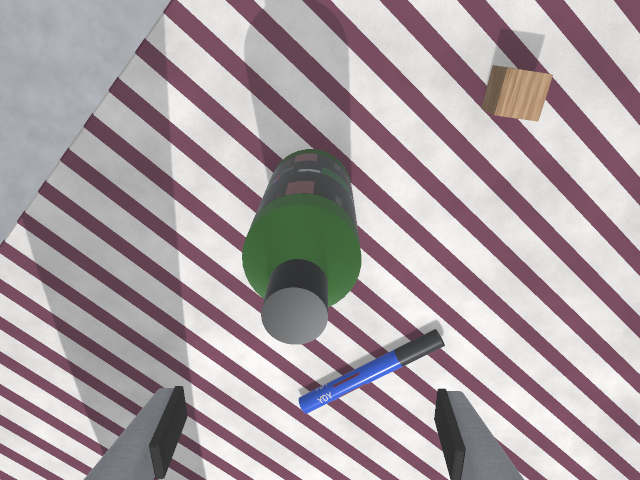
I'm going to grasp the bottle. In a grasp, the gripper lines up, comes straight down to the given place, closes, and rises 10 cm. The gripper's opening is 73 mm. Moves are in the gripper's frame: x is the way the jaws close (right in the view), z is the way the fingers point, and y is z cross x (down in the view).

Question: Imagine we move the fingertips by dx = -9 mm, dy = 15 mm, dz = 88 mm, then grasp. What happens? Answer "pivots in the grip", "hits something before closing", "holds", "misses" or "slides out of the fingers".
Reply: holds

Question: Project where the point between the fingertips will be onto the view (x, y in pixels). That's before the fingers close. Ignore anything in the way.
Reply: (298, 296)

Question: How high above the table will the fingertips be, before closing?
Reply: 154 mm

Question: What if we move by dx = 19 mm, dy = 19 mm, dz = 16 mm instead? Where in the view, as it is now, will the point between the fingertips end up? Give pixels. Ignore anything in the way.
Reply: (369, 413)

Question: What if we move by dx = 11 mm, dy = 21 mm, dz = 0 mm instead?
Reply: (346, 454)
